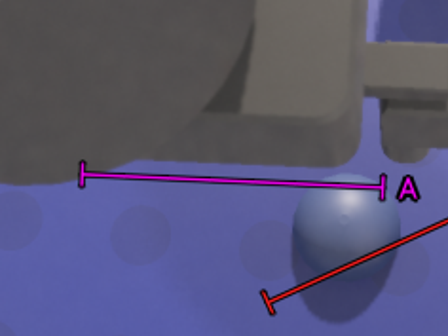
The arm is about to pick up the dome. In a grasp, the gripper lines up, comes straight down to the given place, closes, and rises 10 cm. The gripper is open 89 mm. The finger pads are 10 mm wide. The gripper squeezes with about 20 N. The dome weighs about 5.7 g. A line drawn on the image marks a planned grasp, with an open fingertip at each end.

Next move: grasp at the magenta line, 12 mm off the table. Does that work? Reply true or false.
false
